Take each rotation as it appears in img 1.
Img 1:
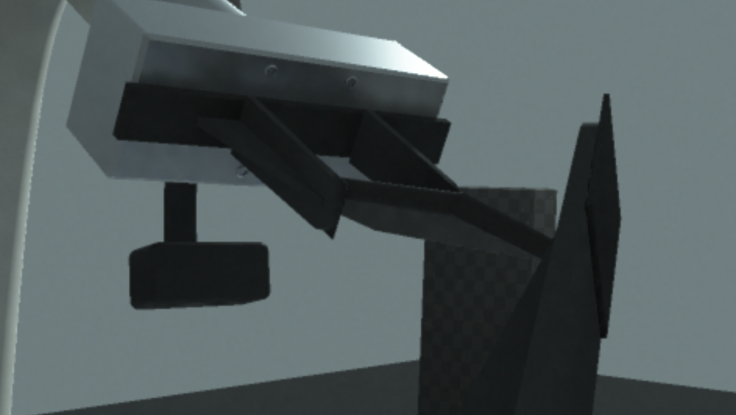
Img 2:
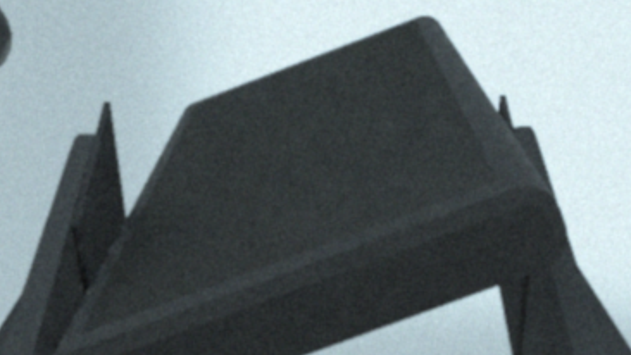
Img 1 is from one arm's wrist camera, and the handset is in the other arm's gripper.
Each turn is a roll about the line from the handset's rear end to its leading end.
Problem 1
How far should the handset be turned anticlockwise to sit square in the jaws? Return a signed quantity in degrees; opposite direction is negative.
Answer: 20
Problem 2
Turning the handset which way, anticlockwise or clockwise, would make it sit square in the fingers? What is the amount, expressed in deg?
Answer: anticlockwise, 20°
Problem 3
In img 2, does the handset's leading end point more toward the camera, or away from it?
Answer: away
